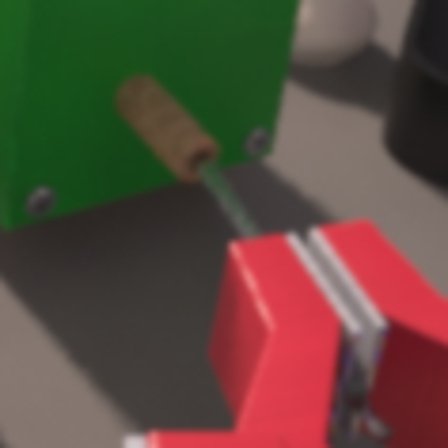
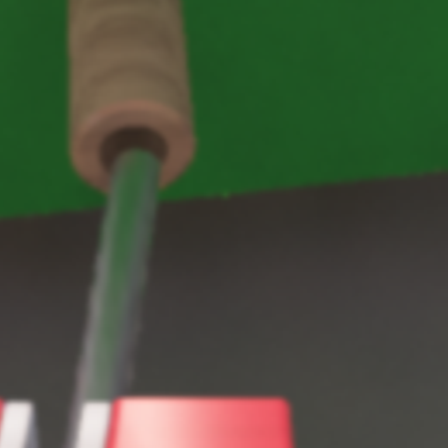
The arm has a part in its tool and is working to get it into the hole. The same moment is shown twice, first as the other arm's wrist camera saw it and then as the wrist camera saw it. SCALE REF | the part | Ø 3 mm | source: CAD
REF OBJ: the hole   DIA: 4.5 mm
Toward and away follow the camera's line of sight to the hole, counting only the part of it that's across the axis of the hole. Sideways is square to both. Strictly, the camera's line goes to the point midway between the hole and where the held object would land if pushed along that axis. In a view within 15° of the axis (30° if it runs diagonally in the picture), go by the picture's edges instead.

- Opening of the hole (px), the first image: (199, 162)
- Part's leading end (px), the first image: (204, 166)
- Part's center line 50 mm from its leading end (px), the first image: (366, 409)
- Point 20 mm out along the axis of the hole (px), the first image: (273, 242)
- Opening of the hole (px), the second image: (133, 152)
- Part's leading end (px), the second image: (137, 165)
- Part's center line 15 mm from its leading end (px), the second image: (108, 351)
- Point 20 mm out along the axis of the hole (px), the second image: (147, 398)
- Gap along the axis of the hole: 1.3 mm
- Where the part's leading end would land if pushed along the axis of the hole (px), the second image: (136, 151)
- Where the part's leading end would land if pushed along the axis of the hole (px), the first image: (200, 161)
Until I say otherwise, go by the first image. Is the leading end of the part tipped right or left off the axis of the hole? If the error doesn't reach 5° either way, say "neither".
Right
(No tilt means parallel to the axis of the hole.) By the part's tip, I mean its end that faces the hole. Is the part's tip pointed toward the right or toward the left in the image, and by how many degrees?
Toward the right, 7.3°
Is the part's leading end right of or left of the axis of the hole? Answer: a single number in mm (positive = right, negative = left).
0.2
